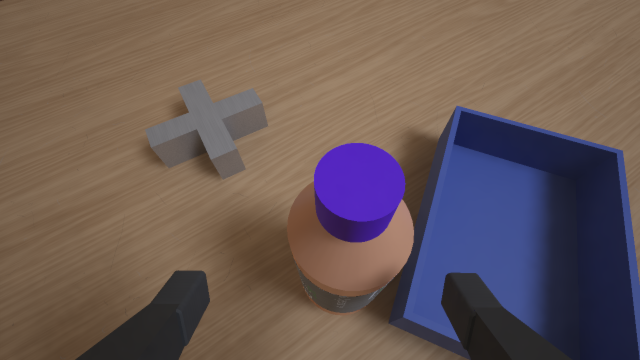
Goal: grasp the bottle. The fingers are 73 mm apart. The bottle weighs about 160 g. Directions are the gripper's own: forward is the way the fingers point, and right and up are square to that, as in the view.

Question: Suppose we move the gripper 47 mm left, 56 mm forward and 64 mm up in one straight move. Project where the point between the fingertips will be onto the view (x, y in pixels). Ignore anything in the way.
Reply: (214, 71)

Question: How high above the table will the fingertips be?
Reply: 121 mm

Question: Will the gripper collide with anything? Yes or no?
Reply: Yes
